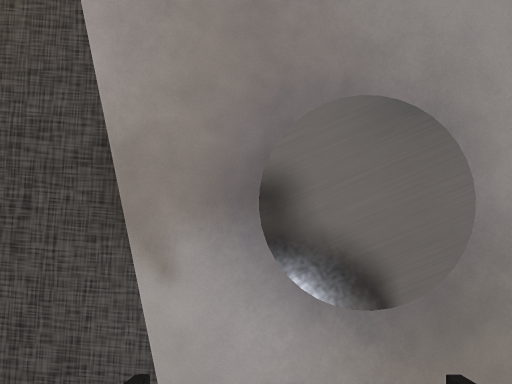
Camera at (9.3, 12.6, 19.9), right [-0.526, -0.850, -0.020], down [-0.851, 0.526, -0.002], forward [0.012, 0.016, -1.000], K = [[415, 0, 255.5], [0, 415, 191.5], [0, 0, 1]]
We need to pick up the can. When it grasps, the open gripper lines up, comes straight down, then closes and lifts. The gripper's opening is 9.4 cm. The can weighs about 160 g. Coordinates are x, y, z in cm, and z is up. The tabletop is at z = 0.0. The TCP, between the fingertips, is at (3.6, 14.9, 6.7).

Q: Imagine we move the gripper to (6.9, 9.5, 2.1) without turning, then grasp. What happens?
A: It's held firmly, and lifts cleanly.
